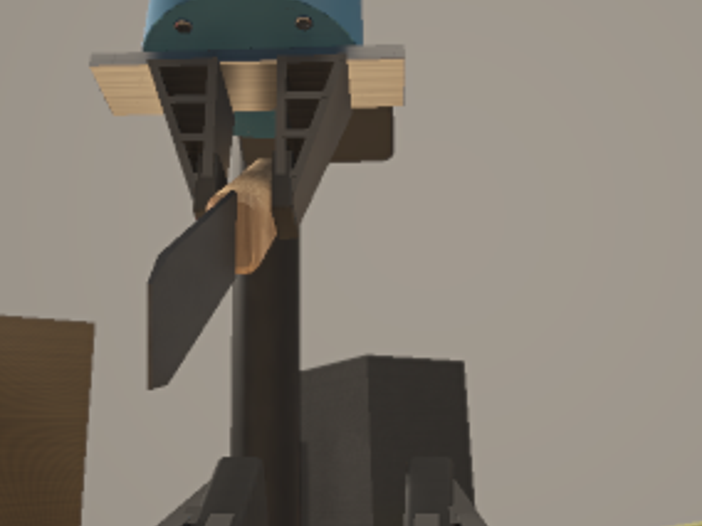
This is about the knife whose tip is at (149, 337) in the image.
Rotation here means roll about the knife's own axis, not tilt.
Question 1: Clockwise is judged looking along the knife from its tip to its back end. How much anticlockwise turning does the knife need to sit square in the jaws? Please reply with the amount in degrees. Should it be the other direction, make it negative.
+6
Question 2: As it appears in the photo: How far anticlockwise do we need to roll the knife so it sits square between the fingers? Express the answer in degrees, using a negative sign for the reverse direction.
+6
